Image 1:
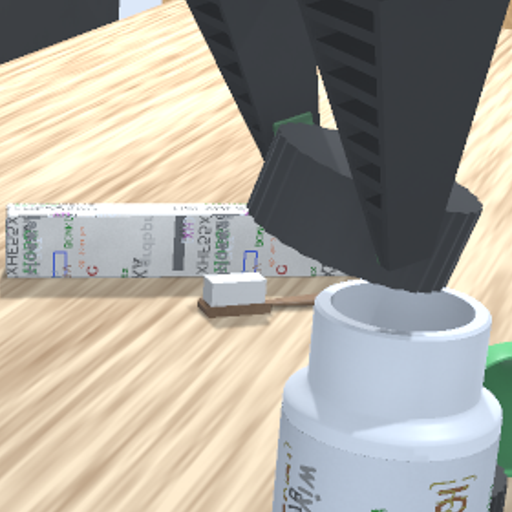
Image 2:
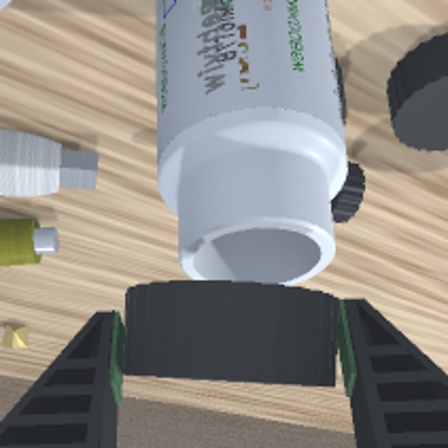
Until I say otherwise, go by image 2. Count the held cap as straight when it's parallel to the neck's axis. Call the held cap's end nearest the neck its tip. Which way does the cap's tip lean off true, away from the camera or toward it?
Toward
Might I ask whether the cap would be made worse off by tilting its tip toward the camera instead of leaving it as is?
Yes
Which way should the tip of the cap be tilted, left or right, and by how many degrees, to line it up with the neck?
Left, 6 degrees
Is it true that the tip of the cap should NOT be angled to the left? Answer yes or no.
no
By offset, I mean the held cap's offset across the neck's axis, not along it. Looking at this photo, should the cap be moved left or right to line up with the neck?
It should be moved right.
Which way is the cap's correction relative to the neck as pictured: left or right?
Right
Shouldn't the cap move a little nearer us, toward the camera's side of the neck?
No
